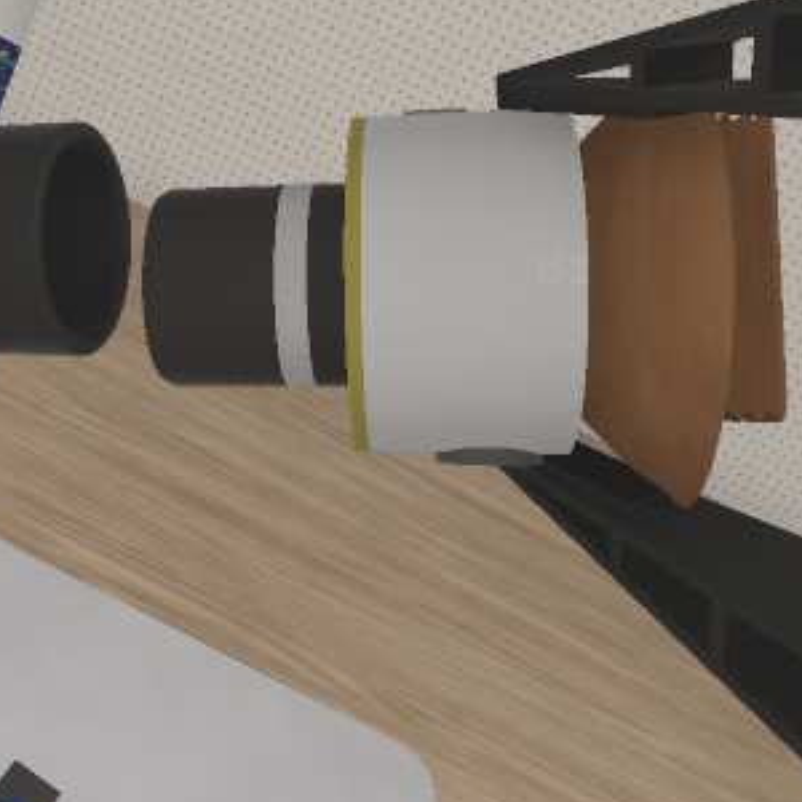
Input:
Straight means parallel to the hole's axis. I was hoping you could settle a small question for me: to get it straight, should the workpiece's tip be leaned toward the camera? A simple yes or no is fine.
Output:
No
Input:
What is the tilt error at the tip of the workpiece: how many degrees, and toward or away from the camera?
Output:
5° toward the camera
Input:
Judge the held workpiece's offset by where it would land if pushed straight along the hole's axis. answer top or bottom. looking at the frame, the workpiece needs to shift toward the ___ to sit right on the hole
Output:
top
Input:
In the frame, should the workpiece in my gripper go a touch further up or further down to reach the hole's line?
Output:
up
